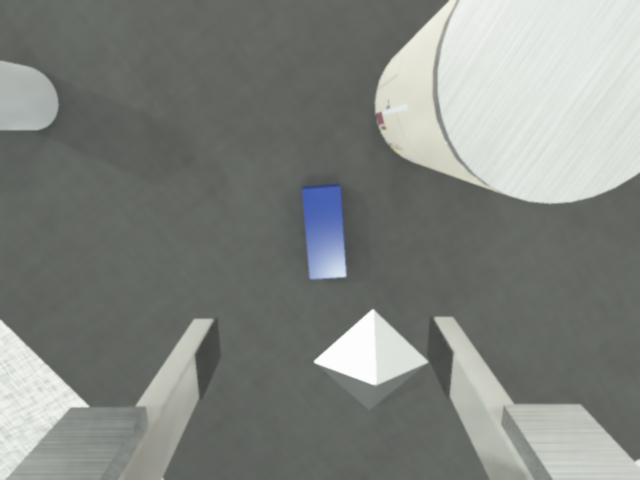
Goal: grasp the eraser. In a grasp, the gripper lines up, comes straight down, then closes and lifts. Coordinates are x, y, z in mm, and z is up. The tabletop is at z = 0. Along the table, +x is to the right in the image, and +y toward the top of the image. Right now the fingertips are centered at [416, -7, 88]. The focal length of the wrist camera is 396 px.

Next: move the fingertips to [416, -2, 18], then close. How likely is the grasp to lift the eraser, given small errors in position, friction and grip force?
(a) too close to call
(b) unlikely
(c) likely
b
